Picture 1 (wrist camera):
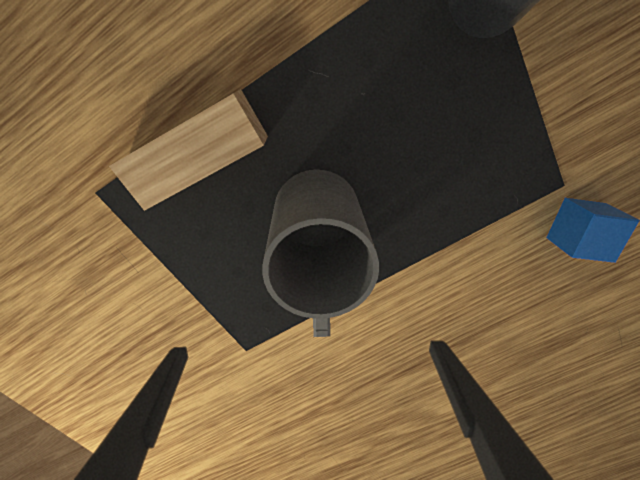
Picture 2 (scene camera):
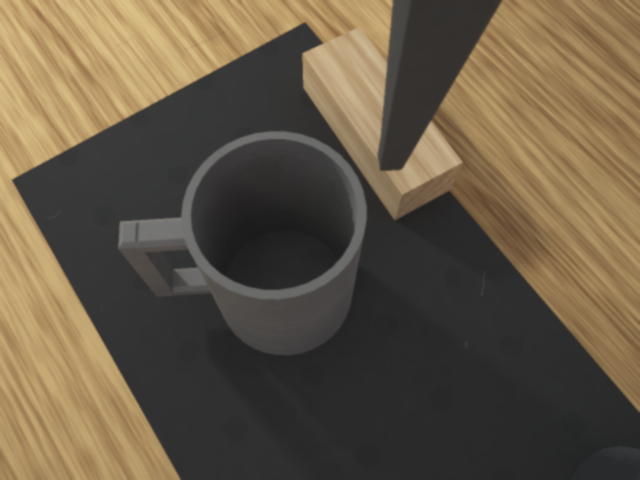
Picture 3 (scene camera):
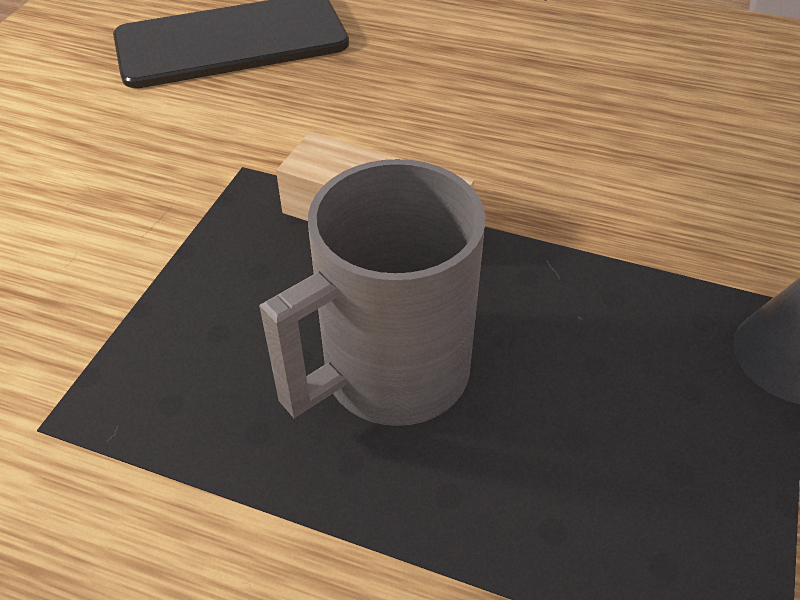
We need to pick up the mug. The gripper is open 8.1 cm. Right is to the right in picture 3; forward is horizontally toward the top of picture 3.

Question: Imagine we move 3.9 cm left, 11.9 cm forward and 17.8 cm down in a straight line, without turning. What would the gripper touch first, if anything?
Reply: The wooden block
